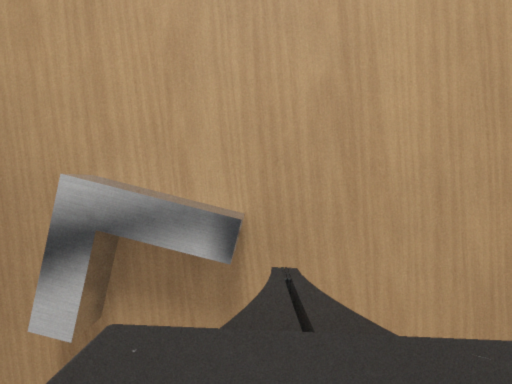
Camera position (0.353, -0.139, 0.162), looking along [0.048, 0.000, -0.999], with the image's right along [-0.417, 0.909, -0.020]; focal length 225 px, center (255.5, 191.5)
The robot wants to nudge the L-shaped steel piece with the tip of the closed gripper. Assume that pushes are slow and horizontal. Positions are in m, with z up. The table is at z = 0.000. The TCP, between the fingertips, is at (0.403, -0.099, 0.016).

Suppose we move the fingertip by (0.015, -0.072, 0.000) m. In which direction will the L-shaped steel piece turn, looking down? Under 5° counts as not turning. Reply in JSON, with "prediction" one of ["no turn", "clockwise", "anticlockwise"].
{"prediction": "no turn"}

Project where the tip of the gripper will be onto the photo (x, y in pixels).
(176, 252)
